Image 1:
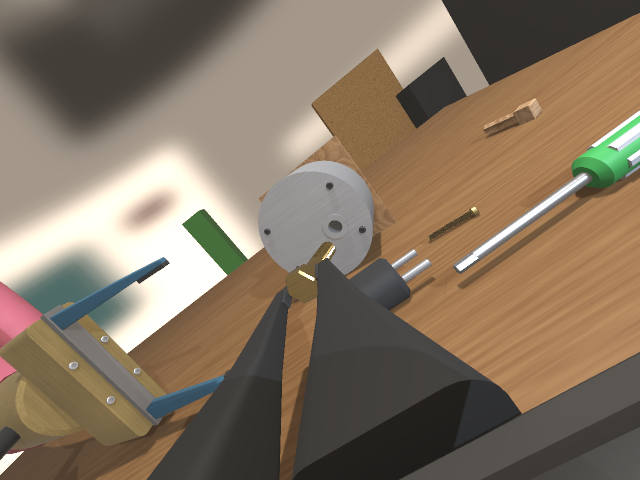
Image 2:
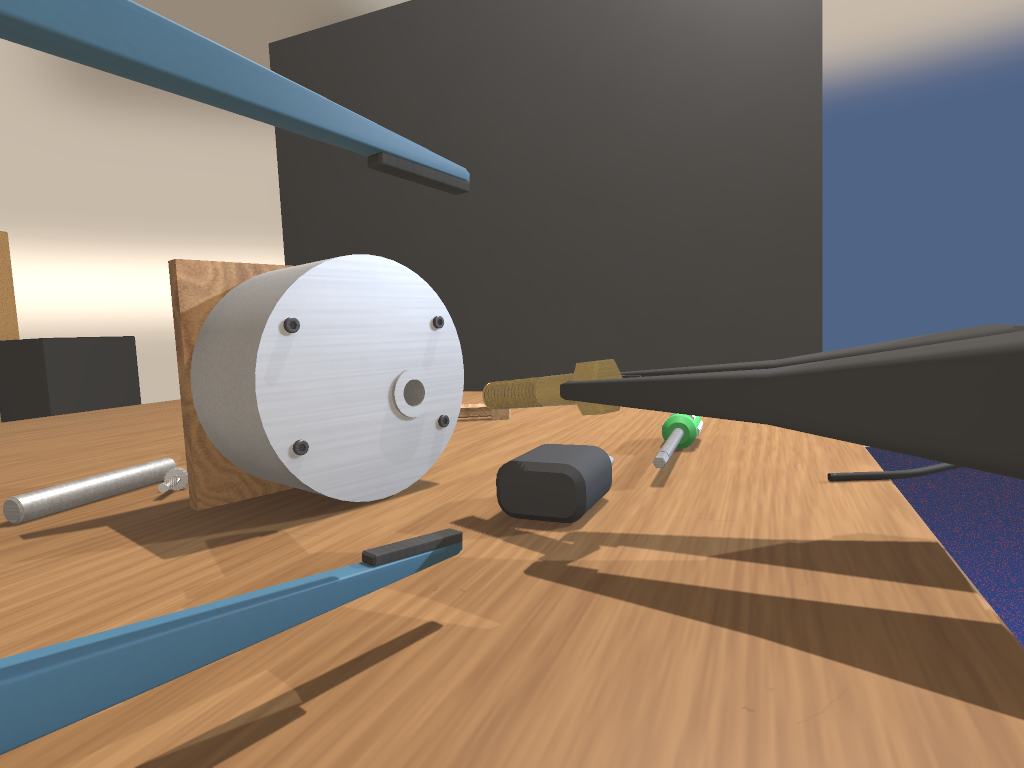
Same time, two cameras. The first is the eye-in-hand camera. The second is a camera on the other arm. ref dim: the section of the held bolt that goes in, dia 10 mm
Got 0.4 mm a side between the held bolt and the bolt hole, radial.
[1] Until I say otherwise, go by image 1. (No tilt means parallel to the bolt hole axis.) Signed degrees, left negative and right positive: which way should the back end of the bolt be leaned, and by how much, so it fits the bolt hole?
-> +6°
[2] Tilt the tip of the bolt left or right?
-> Left
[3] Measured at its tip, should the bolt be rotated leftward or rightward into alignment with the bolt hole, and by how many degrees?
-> Leftward, 6°
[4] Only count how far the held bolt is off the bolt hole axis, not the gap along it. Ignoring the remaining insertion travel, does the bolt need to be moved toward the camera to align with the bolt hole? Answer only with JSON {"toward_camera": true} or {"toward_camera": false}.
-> {"toward_camera": false}
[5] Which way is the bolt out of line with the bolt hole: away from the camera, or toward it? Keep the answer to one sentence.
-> It is out of line toward the camera.
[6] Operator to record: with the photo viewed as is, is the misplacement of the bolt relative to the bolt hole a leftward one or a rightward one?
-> Rightward
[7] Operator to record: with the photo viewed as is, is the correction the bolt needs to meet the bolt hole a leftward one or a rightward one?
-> Leftward
